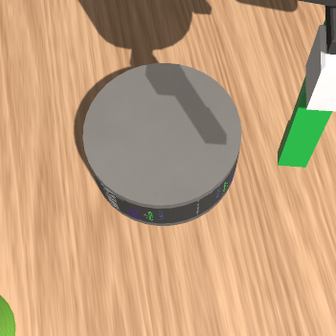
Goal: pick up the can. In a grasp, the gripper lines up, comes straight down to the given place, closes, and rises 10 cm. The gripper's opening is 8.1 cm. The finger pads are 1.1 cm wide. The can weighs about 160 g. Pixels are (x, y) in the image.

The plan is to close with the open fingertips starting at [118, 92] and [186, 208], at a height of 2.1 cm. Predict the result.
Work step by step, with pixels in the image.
Way in: a finger hits the can at [180, 203].
Answer: A finger hits the can on the way in.
